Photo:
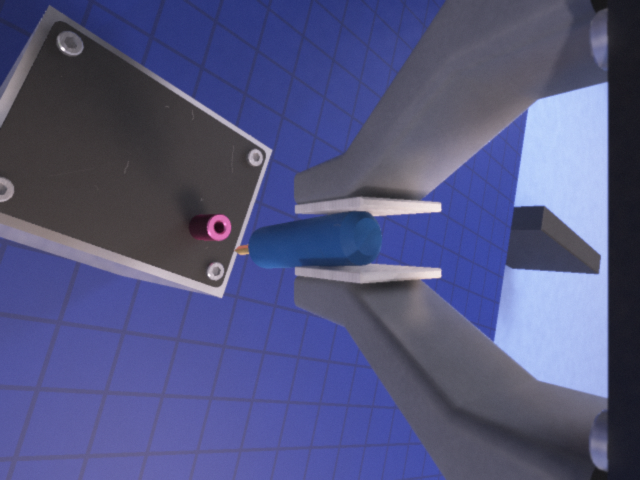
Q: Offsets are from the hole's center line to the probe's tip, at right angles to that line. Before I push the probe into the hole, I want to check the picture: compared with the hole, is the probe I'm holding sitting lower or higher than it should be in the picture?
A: lower

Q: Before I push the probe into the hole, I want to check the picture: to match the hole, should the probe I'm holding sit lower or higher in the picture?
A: higher

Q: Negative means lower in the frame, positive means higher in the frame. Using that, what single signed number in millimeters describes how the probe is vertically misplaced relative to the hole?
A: -8 mm

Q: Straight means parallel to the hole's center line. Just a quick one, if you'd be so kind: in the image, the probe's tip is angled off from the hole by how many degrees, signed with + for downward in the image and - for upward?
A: +5°

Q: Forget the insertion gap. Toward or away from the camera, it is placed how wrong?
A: Too much toward the camera

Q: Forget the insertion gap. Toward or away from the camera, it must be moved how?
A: Away from the camera

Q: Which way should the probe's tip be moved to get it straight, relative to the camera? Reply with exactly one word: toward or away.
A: toward

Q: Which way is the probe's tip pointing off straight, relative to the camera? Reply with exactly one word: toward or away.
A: away
